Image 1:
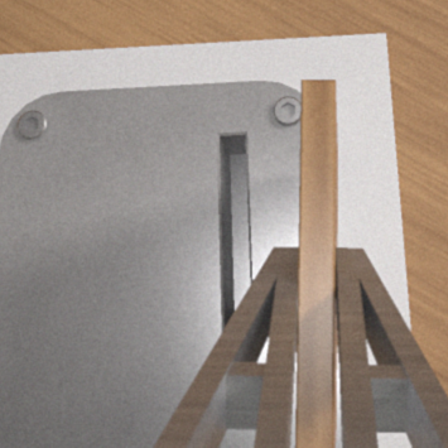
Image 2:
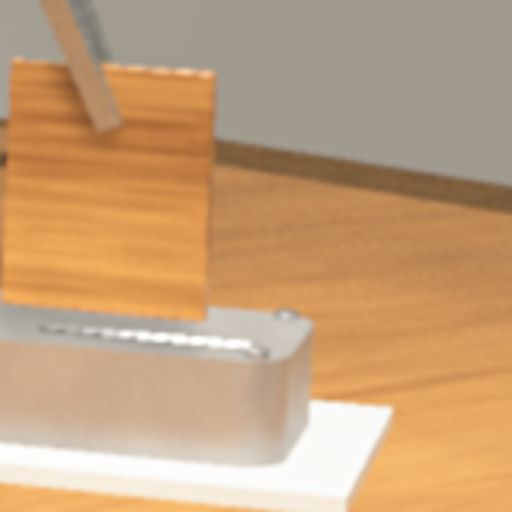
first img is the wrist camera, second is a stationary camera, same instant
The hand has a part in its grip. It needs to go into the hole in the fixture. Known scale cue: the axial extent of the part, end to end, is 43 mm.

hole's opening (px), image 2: (142, 337)
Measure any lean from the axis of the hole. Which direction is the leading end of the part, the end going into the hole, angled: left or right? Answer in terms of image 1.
right
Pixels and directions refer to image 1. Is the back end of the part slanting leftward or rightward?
It slants leftward.
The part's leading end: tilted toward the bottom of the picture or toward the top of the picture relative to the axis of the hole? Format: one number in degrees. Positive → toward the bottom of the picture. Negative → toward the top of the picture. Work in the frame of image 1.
0
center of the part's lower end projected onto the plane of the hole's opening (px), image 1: (325, 284)
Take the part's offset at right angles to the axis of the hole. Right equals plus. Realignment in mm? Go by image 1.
-13.5 mm
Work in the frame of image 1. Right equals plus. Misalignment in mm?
13.5 mm
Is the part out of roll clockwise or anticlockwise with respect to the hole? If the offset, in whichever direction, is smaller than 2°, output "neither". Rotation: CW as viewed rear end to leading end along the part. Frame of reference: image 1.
clockwise
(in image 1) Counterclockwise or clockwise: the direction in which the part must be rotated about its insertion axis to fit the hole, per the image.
counterclockwise
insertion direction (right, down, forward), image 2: [-0.03, 1.00, 0.00]
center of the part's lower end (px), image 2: (103, 311)
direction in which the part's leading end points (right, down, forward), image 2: [-0.04, 1.00, -0.03]
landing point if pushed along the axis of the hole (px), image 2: (102, 347)
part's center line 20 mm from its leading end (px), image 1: (322, 278)
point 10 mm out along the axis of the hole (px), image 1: (229, 251)
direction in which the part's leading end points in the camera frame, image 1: [0.05, 0.27, 0.96]
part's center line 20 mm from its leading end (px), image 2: (108, 198)
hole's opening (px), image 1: (235, 256)
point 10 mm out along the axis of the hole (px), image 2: (144, 282)
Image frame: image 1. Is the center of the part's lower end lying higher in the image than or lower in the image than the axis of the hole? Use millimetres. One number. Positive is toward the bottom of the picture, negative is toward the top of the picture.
4.1
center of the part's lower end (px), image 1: (325, 282)
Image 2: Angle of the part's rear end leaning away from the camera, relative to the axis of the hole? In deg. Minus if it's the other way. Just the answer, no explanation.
2
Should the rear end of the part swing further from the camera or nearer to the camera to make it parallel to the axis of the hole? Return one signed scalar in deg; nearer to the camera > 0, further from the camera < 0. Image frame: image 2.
2
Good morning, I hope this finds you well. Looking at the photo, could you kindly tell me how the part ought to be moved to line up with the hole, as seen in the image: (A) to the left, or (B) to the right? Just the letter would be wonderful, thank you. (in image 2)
B
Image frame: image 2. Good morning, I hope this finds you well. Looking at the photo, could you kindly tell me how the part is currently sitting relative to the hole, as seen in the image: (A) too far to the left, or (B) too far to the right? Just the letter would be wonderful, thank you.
A
